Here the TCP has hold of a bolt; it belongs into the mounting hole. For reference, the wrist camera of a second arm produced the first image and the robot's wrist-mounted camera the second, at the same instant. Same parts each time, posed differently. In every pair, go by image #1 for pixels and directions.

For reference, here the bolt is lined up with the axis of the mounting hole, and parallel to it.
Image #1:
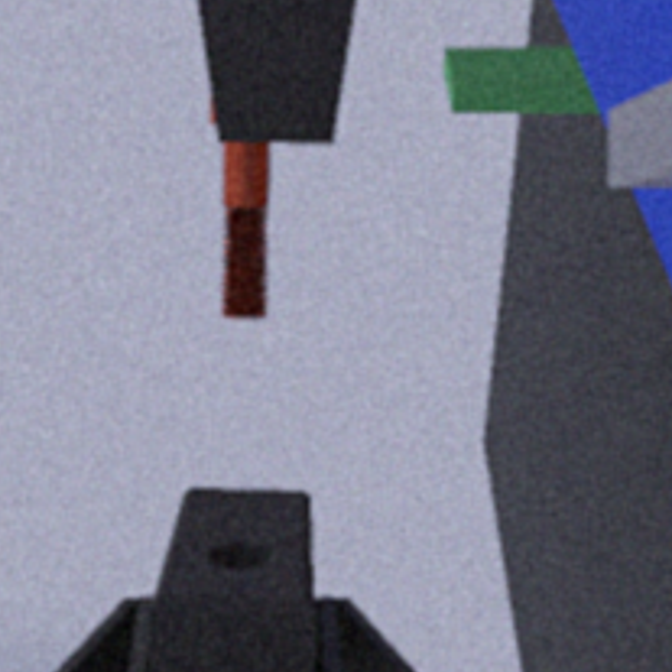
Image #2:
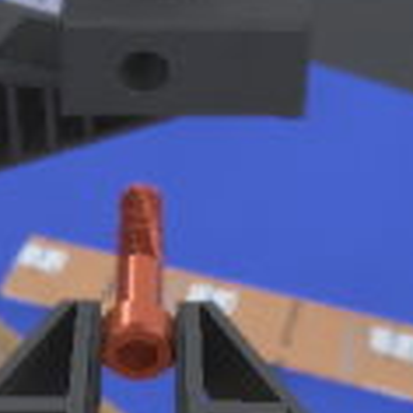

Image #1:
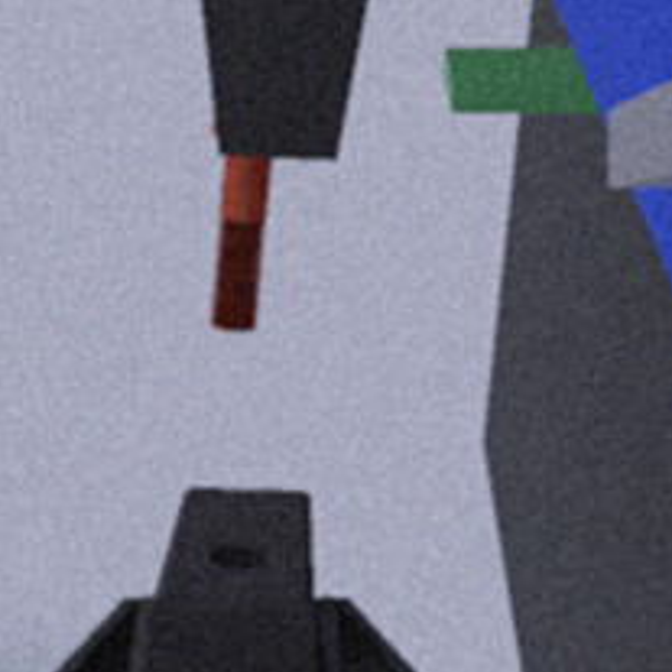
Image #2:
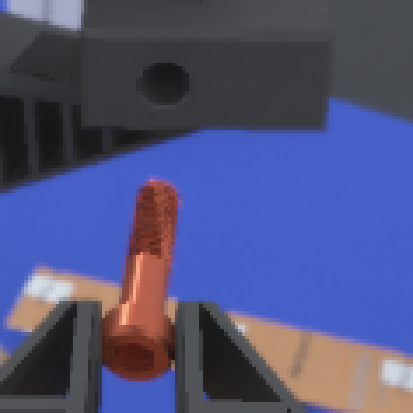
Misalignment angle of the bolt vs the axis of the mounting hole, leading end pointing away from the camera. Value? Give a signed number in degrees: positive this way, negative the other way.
6.0
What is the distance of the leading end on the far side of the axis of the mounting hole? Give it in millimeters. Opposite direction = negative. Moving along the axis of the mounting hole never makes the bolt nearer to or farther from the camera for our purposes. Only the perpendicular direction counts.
-0.6

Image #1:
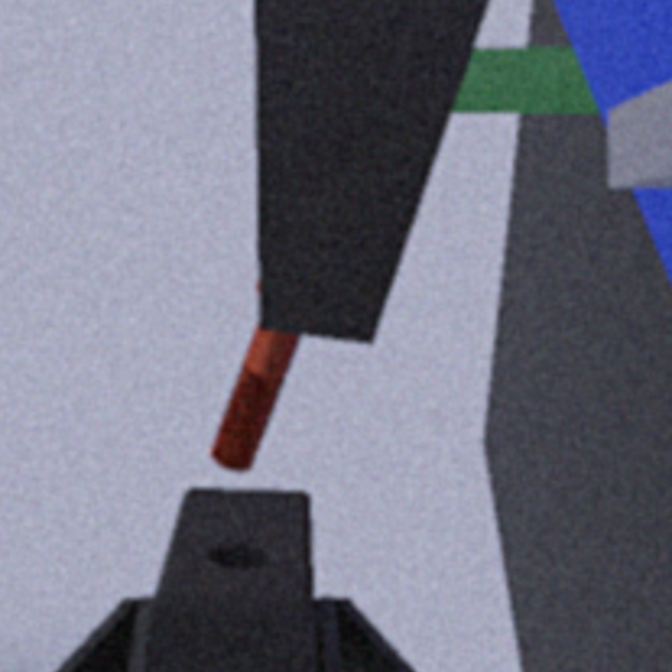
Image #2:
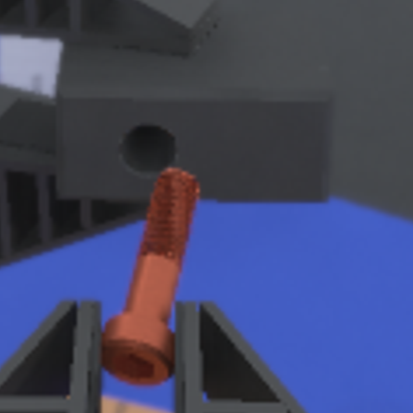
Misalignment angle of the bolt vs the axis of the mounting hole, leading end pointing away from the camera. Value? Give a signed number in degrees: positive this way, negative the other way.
13.0
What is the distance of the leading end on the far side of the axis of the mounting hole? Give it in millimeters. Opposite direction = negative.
3.5

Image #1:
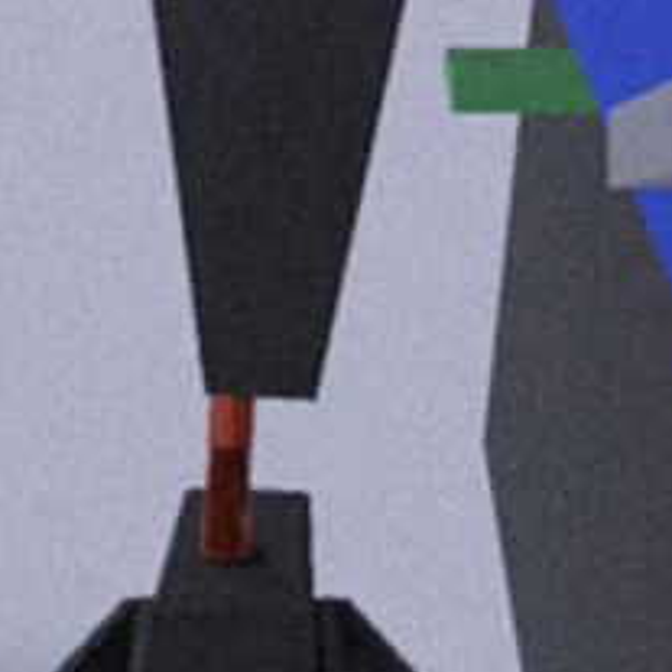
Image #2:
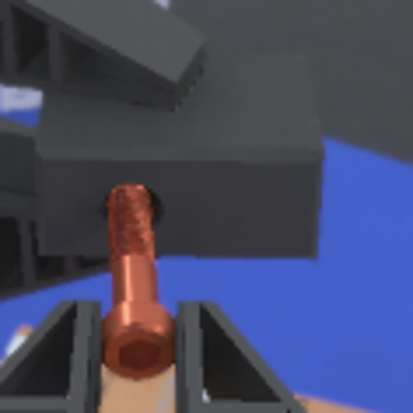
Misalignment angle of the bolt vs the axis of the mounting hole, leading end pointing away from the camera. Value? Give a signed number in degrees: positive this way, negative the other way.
-3.8
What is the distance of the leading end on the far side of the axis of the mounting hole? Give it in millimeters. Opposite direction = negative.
-0.2

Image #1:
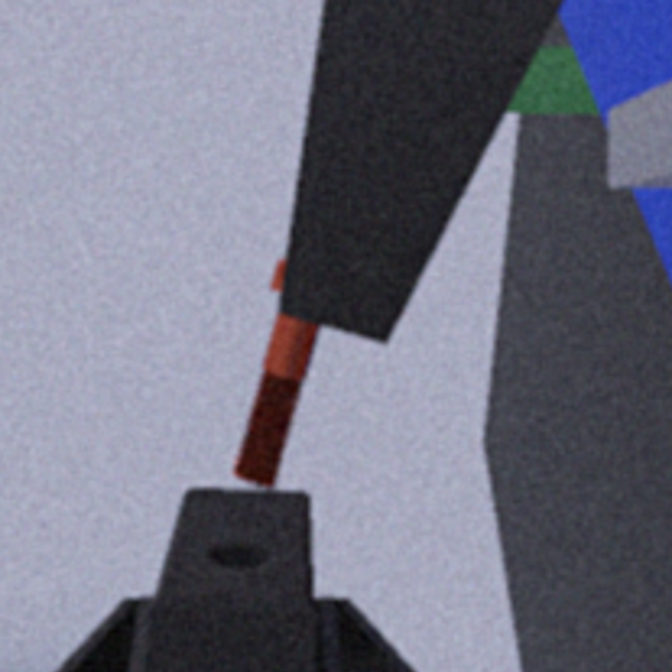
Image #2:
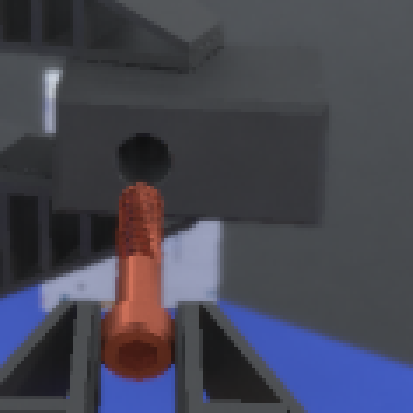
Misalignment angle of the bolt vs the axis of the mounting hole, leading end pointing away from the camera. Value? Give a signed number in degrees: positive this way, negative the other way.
-3.3
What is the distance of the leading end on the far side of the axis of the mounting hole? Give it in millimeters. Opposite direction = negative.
0.3
